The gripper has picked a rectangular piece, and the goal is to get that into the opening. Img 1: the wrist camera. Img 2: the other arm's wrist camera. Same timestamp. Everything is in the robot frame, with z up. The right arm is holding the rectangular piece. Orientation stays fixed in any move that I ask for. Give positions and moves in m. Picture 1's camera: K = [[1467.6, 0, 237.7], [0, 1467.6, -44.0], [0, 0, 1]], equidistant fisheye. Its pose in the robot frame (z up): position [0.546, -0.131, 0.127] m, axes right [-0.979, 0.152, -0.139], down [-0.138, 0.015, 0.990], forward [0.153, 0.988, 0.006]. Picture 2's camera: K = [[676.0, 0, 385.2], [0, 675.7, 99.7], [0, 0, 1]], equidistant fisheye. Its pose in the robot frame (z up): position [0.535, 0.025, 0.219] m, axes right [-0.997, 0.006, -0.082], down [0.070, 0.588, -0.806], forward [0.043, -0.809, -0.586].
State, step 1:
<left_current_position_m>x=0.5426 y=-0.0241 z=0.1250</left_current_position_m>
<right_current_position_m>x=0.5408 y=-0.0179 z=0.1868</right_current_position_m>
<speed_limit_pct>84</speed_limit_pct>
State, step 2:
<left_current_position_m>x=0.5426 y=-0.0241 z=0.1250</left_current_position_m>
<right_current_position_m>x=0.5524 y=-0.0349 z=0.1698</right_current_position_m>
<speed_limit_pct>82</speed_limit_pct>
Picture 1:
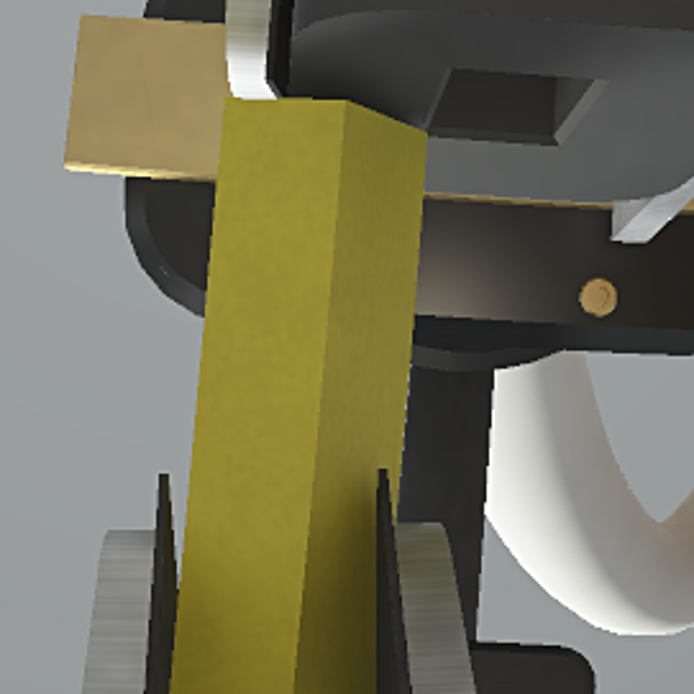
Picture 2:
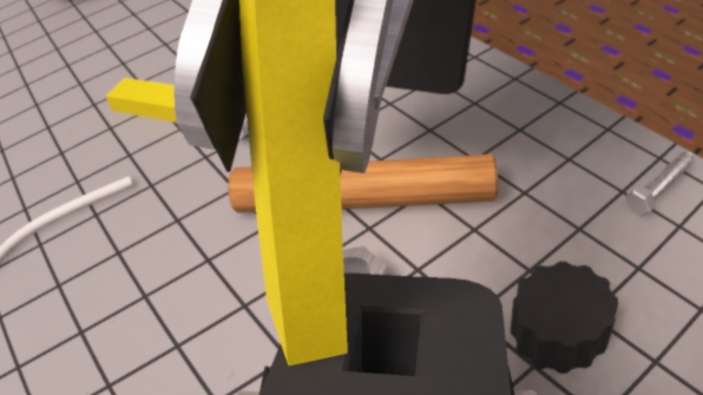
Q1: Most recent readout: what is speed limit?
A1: 82%
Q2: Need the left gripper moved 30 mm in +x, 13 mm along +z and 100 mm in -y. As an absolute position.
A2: x=0.5726 y=-0.1241 z=0.1380
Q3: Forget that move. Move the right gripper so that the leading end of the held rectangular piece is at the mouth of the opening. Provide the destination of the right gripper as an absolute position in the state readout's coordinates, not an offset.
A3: x=0.5406 y=-0.0334 z=0.1678
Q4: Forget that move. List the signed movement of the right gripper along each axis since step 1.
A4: x=0.0116 y=-0.0170 z=-0.0170
